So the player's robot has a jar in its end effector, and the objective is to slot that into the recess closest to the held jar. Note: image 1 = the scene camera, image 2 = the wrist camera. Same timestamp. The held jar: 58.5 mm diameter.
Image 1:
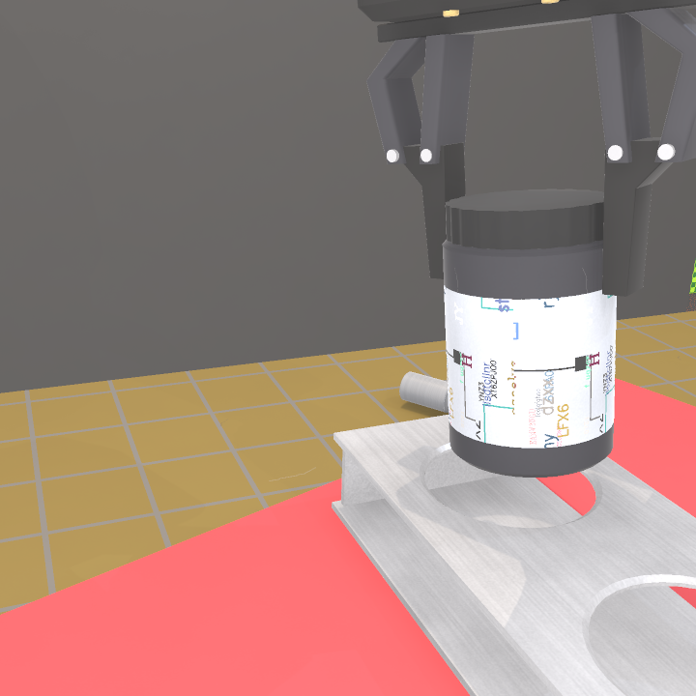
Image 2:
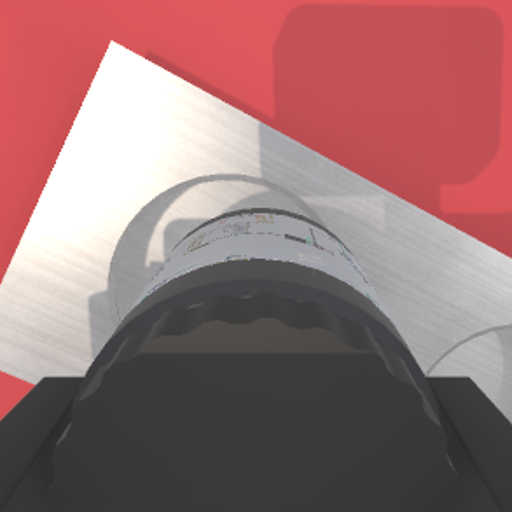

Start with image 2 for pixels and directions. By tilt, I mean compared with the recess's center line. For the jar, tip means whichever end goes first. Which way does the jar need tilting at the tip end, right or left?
Left

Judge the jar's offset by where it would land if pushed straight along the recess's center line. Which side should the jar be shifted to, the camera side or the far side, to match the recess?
The camera side, 4.0 mm.

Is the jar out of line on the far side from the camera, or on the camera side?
On the far side from the camera, 4.0 mm.

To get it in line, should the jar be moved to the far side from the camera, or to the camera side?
To the camera side, 4.0 mm.

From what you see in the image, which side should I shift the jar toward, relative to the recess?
The left

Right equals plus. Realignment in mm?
-6.9 mm

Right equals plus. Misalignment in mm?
6.9 mm
